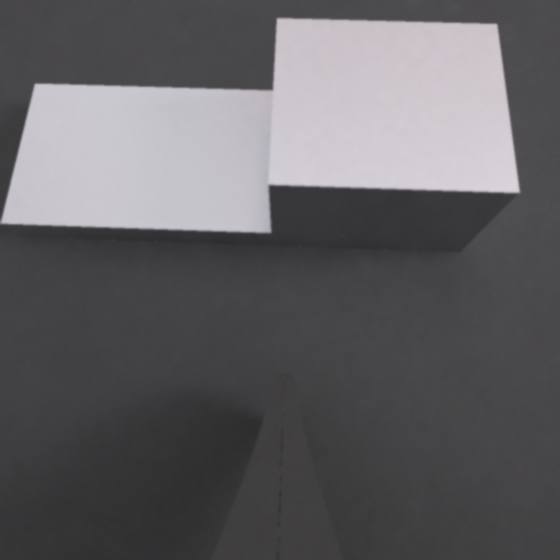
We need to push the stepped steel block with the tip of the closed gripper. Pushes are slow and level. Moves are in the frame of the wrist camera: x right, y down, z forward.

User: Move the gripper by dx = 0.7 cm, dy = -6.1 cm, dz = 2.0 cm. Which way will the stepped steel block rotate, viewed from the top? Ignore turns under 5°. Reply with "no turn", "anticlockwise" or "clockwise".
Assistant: no turn
